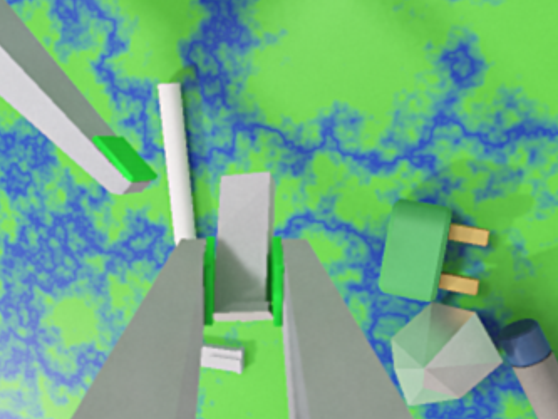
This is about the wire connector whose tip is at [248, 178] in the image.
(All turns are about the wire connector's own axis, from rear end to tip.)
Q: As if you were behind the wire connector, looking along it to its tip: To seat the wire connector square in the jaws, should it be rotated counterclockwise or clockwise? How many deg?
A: 17° clockwise
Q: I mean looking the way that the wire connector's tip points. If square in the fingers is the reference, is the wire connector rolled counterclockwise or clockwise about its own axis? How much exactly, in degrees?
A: 17° counterclockwise
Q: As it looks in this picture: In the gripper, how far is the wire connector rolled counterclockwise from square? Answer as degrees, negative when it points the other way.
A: 17
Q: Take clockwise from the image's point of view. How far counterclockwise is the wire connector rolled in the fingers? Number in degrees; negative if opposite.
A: 17
